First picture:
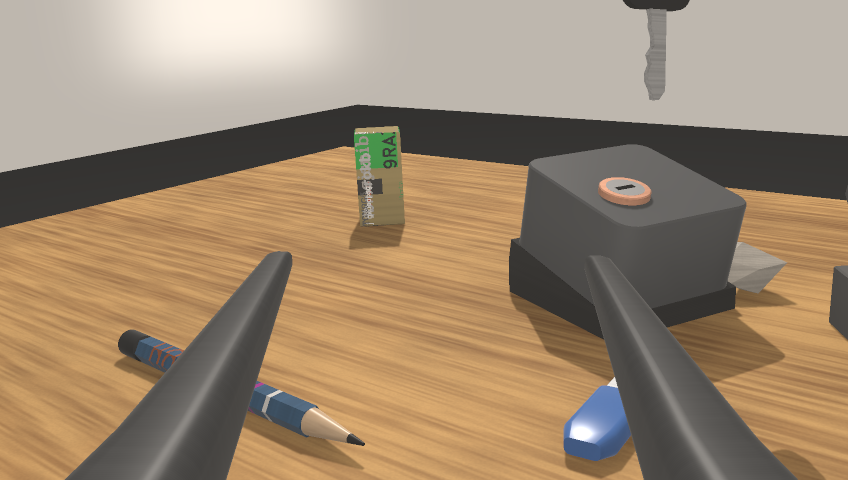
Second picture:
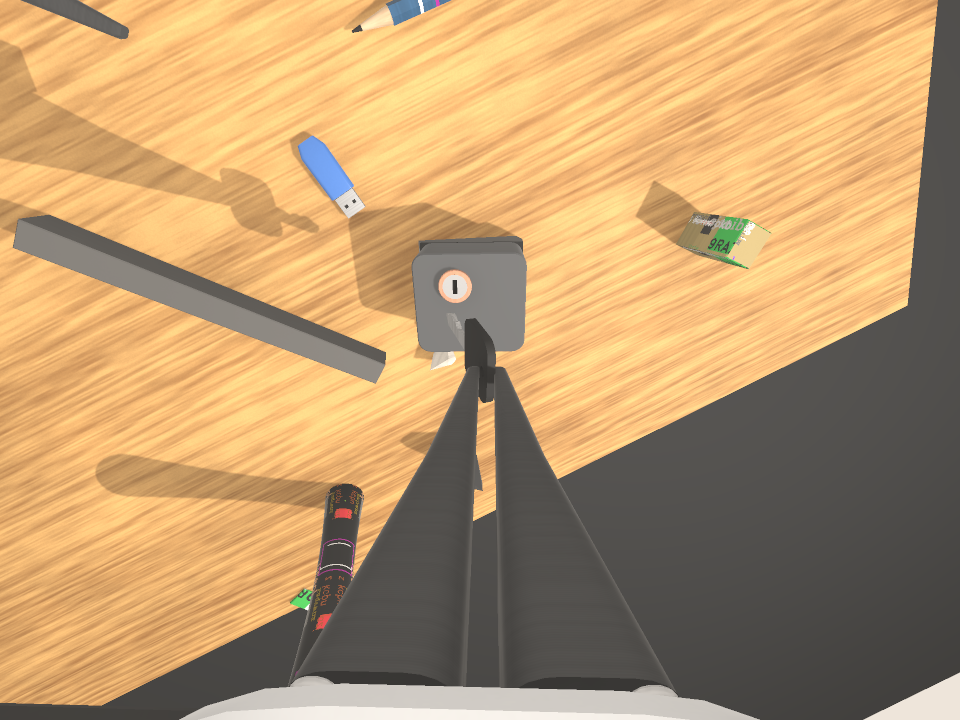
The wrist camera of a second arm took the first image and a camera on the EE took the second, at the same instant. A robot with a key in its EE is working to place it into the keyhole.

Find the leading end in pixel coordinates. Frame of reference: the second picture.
(448, 315)
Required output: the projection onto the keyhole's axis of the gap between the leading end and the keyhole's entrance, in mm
31.3 mm
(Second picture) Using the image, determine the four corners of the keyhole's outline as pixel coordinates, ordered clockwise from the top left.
(452, 279), (456, 279), (457, 294), (452, 294)
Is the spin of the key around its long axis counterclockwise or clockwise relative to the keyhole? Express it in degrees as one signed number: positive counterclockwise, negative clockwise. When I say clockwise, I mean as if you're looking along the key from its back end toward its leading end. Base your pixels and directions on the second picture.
-1
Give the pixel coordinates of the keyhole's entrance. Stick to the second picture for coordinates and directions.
(454, 287)
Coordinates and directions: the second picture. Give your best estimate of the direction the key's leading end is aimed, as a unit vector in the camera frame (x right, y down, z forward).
[-0.33, -0.49, 0.80]
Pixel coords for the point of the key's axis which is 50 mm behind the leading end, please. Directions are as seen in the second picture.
(484, 368)
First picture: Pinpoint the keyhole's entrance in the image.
(625, 187)
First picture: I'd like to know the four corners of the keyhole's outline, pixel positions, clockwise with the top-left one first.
(614, 187), (631, 184), (636, 187), (618, 190)
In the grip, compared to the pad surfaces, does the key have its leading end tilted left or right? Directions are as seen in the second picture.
left
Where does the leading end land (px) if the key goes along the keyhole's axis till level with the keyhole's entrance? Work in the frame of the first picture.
(638, 186)
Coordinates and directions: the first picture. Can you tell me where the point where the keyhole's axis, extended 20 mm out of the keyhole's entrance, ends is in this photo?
(634, 133)
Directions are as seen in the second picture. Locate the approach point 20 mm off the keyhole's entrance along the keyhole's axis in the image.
(451, 297)
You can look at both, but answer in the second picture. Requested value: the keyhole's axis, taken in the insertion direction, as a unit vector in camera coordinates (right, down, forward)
[0.02, -0.43, 0.90]
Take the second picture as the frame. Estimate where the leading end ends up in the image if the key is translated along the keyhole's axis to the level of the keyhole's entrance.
(454, 296)
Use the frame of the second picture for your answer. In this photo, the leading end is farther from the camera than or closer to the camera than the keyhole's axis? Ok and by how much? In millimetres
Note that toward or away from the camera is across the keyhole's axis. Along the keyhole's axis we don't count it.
farther, 5.1 mm
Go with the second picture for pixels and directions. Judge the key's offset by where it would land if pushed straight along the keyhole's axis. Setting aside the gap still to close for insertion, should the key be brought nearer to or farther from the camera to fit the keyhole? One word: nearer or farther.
nearer
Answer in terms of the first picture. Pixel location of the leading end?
(654, 100)
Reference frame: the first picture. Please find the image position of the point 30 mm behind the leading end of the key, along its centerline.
(655, 7)
